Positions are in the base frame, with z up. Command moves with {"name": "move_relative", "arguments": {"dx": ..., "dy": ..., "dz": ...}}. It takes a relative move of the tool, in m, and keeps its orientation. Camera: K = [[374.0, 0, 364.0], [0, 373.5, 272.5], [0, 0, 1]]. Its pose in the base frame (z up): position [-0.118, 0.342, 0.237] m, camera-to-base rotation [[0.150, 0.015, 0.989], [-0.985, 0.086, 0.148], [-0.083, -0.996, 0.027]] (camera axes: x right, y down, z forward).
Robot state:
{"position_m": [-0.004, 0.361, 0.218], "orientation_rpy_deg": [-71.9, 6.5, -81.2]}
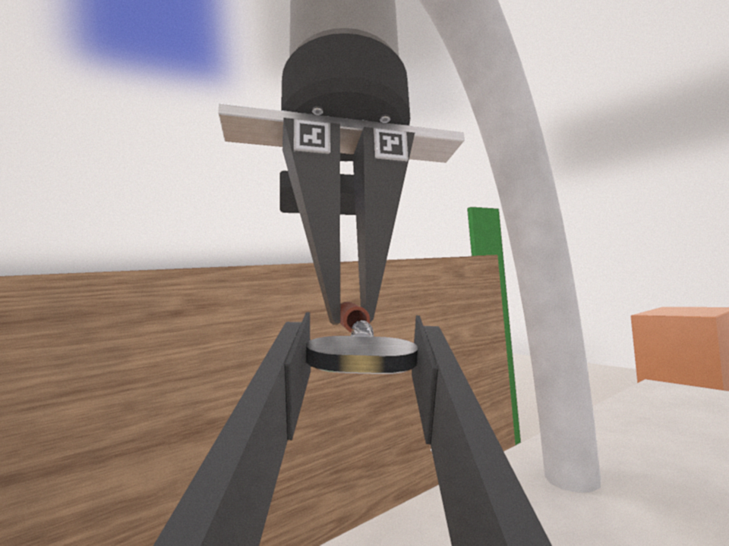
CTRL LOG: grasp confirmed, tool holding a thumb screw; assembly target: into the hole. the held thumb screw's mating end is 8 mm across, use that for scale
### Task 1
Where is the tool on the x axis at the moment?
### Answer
-0.004 m
